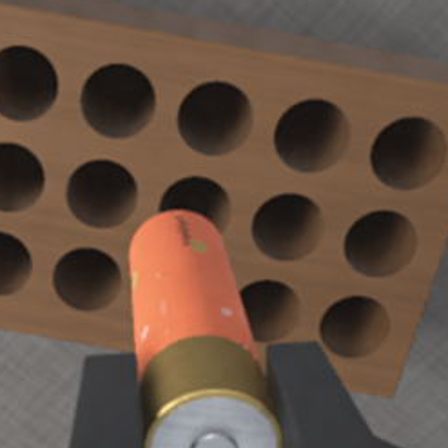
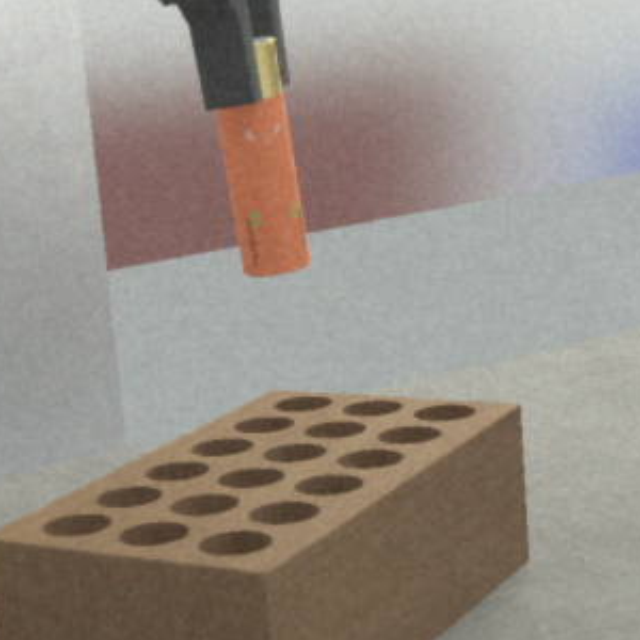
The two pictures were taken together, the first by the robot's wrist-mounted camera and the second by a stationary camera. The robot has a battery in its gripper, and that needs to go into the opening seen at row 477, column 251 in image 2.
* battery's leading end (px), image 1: [176, 253]
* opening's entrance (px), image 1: [195, 211]
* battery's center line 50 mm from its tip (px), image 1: [199, 376]
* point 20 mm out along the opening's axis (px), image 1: [197, 234]
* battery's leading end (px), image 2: [277, 268]
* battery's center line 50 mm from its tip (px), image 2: [250, 109]
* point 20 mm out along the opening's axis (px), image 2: [245, 417]
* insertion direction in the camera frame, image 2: [0.10, 0.96, 0.25]
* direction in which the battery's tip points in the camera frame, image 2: [0.18, 0.94, 0.28]
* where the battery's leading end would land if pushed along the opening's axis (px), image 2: [295, 472]
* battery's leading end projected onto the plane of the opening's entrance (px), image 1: [173, 170]
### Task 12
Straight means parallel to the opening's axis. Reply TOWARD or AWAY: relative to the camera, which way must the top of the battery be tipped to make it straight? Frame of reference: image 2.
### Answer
AWAY
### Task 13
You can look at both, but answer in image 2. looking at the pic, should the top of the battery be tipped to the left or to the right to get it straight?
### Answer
right
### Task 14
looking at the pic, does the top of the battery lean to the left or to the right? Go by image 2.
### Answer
left
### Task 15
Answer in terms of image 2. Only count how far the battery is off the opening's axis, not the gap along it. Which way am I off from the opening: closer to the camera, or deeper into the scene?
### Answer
Deeper into the scene.
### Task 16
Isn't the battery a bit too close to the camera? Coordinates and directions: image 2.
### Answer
No
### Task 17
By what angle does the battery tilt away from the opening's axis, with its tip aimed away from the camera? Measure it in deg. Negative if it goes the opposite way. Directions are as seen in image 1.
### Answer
-3.7
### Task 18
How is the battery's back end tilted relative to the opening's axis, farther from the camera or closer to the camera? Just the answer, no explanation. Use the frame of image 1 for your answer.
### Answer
farther
